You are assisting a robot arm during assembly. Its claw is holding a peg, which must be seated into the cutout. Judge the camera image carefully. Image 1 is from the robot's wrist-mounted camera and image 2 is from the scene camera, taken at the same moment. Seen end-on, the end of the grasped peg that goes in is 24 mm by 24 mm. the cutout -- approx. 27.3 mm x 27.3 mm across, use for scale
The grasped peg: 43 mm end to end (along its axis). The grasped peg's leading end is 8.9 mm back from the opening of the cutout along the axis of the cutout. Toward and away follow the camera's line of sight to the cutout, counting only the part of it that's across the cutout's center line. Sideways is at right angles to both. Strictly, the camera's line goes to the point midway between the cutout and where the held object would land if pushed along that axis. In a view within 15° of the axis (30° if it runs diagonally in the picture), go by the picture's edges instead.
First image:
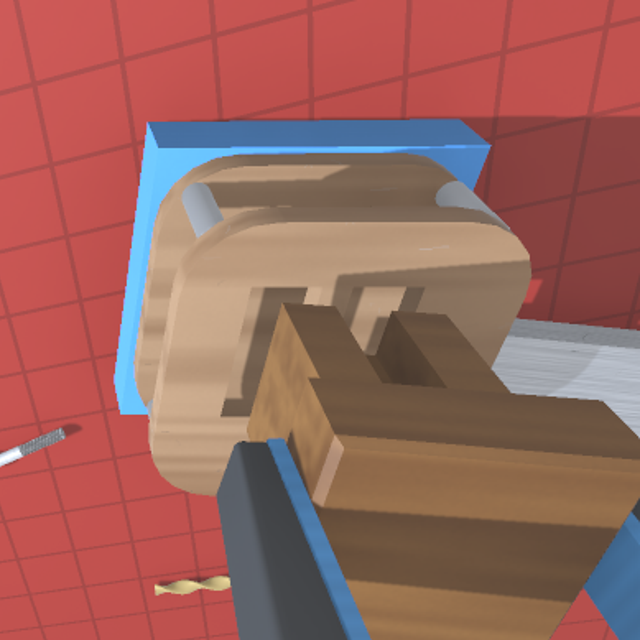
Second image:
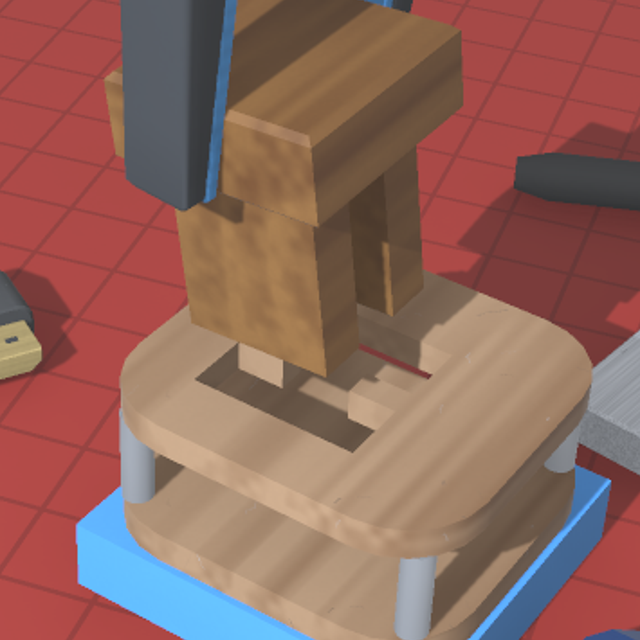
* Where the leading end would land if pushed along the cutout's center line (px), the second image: (306, 358)
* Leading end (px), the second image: (308, 310)
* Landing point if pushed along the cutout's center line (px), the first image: (321, 340)
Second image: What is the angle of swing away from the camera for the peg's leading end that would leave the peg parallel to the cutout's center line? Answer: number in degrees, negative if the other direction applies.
0
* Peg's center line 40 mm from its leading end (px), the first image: (433, 547)
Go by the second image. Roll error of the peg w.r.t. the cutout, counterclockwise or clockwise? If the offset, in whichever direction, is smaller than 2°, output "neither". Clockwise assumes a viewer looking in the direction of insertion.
Clockwise
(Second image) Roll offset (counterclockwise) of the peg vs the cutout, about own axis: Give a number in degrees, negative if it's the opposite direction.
-3
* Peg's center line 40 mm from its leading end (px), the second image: (285, 69)
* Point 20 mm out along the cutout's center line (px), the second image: (331, 256)
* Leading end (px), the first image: (339, 372)
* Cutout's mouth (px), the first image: (316, 356)
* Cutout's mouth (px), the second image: (325, 367)
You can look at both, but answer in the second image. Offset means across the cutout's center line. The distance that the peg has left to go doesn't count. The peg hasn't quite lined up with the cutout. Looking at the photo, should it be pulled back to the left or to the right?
It should be pulled back to the right.
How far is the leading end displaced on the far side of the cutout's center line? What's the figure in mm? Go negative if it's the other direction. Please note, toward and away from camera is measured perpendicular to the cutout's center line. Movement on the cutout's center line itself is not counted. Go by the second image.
1.8
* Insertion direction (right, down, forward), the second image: [-0.06, 0.80, 0.60]
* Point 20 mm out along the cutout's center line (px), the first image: (356, 434)
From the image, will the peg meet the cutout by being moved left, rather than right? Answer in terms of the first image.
Yes
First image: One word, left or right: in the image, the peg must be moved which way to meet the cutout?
left
